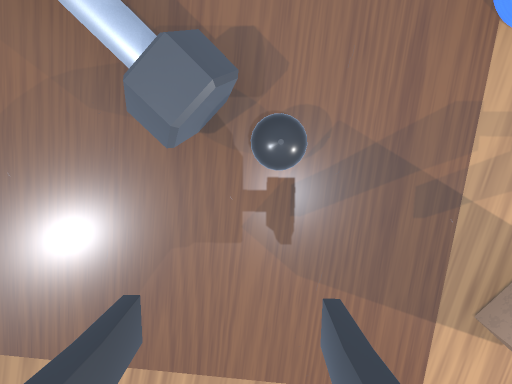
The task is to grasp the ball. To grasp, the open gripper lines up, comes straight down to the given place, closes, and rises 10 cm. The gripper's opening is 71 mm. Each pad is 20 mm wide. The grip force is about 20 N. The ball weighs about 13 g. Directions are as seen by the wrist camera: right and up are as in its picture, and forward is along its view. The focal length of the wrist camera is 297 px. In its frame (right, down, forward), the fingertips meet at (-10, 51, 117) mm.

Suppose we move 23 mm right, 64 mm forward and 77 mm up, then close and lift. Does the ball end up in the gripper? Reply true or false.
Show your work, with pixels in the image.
Open fingertips: (218, 148) and (335, 149)
Their height above the table: 19 mm
Way in: clear.
The fingers overlap it by 15 mm from their tips.
Width at the pads: 33 mm
Once gripped, the pads press on it about 10° from head-on.
Weight: about 13 g
Center of mass: (278, 142), 4 mm horizontally from the middle of where it's gripped
The pads can hold that.
Answer: true

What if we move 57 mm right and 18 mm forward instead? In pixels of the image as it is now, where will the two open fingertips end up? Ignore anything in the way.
(281, 302) and (438, 305)

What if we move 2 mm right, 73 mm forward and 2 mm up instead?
(188, 267) and (299, 269)

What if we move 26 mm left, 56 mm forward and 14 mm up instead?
(133, 253) and (254, 255)

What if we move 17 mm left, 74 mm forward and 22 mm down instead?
(159, 304) and (270, 306)

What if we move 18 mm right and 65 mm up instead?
(187, 153) and (367, 156)

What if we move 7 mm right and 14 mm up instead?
(159, 283) and (339, 286)

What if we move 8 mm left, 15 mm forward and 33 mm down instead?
(135, 379) and (295, 383)

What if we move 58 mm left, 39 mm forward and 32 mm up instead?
(59, 226) and (193, 228)
